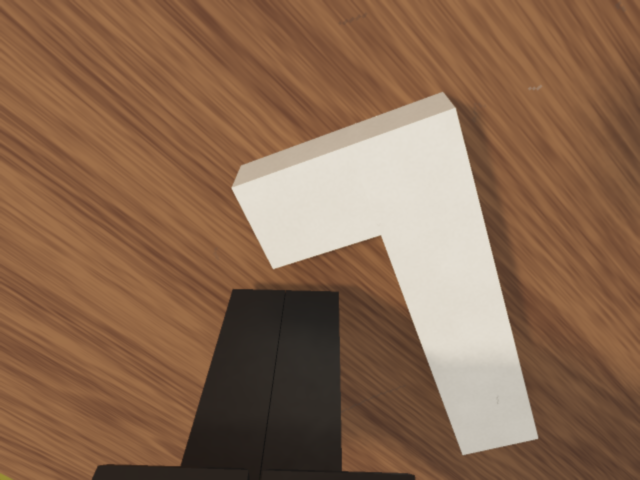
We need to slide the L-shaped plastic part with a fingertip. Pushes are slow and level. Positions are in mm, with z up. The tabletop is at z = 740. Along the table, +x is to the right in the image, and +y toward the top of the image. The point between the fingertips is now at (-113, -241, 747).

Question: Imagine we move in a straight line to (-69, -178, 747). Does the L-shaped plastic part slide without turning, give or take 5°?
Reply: No.

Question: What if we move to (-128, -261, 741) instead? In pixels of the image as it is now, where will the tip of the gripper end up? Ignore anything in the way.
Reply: (238, 363)
